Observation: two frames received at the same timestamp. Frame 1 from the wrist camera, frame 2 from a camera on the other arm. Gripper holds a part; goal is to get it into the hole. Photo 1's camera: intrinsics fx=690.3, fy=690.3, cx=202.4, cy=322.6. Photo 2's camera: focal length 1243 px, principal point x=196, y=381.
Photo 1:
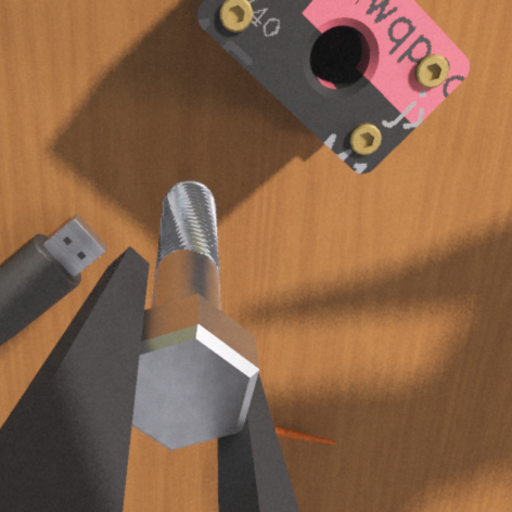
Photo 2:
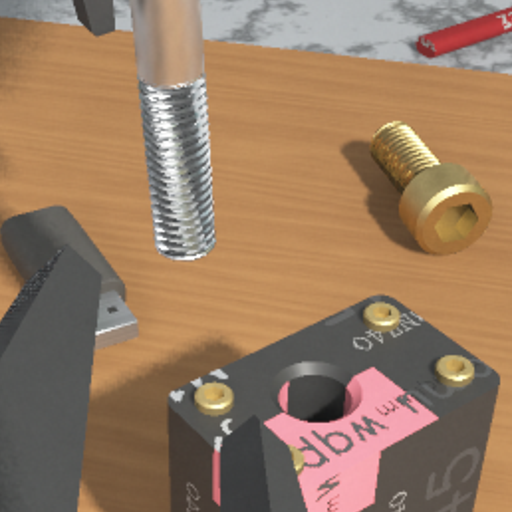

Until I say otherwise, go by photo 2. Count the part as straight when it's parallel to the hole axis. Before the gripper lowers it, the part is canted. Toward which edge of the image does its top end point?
Left

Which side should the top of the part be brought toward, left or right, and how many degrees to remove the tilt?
Right, 3°

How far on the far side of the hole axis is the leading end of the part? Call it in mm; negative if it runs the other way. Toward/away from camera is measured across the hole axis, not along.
+30.6

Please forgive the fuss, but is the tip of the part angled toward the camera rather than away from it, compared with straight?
No

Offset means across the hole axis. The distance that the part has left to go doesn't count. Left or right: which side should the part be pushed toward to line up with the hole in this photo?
right

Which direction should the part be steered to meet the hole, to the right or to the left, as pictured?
It should be steered to the right.
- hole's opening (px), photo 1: x=340, y=58
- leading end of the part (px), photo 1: x=189, y=204
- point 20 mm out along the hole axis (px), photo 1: x=359, y=75
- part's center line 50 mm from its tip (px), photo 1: x=185, y=348
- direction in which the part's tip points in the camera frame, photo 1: [-0.01, -0.51, 0.86]
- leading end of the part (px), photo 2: x=185, y=244
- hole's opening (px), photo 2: x=316, y=391
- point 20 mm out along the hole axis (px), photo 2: x=325, y=277
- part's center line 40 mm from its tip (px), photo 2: x=166, y=10
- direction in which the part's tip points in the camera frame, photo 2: [0.06, 0.73, 0.68]
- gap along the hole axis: 3.6 mm
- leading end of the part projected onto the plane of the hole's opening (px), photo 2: x=185, y=262
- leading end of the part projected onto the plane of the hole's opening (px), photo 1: x=190, y=199

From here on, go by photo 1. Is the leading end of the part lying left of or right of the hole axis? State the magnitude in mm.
left, 26.4 mm

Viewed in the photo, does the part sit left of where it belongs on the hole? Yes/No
Yes
